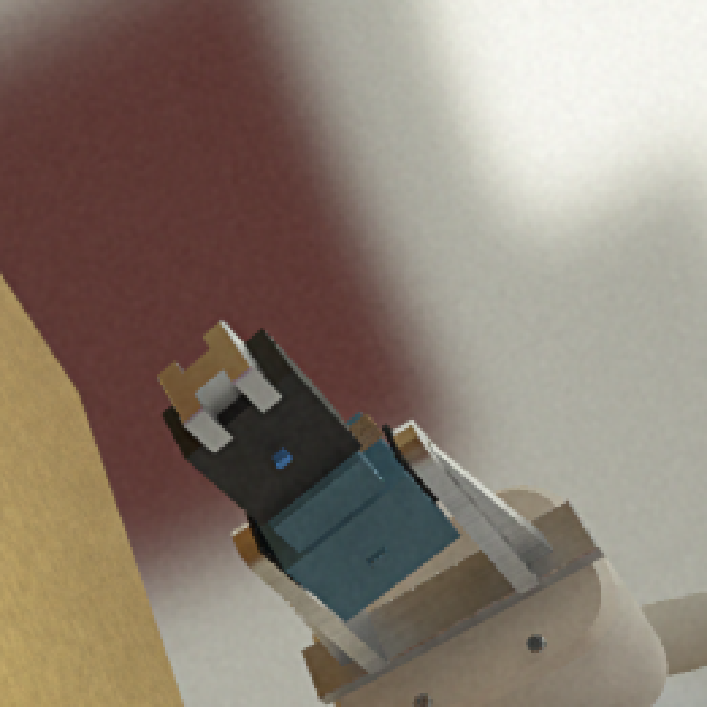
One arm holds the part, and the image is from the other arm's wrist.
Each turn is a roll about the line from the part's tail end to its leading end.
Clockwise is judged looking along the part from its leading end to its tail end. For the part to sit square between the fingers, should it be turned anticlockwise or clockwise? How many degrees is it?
clockwise, 8.6 degrees

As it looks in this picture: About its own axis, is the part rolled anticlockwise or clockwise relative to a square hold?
anticlockwise
